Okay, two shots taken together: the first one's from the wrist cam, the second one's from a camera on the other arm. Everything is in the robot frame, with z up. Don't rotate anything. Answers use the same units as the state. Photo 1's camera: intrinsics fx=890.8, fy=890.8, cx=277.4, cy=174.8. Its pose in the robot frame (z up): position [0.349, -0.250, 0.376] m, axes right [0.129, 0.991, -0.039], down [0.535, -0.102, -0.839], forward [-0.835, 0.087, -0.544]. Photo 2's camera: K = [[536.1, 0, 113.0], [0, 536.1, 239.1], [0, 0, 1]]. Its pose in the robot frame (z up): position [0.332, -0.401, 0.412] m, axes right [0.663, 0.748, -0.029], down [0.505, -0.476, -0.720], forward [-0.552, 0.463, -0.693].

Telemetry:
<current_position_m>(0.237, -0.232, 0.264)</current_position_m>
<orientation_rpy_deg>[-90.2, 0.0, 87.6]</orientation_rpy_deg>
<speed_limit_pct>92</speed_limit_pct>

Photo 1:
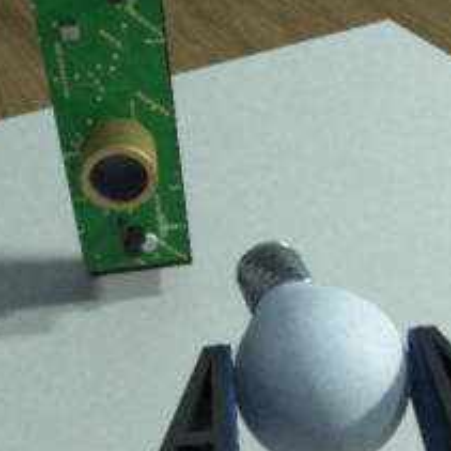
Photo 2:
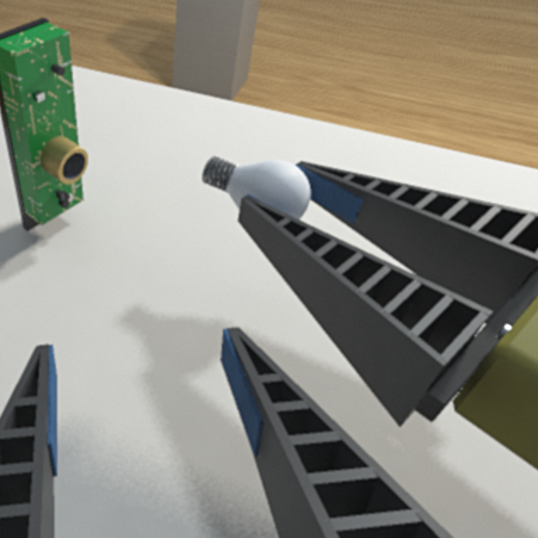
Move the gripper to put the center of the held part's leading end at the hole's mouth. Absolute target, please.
(0.177, -0.265, 0.250)
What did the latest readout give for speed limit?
92%
